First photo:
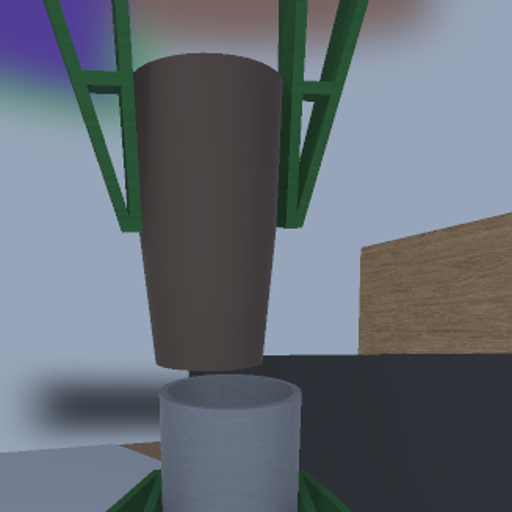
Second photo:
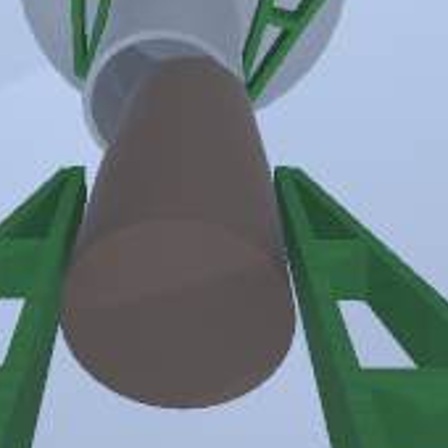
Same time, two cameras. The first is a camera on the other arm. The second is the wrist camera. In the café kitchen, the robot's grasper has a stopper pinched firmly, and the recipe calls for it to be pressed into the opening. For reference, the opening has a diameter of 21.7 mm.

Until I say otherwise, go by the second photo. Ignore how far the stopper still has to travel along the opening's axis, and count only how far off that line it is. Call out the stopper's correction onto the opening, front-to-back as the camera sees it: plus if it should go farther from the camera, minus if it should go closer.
+2.1 mm

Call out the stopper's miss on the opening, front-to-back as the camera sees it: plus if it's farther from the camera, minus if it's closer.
-2.1 mm

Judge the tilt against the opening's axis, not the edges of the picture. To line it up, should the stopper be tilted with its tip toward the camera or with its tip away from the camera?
Tilt it 2° with its tip away from the camera.

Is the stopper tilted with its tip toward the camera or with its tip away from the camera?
It's tilted 2° with its tip toward the camera.

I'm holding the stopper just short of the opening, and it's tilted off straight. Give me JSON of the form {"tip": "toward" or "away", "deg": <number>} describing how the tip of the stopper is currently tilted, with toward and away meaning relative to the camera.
{"tip": "toward", "deg": 2}

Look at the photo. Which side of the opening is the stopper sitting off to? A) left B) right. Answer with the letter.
B

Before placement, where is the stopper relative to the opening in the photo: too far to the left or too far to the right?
It's too far to the right.

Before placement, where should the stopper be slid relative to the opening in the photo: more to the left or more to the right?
It should be slid more to the left.
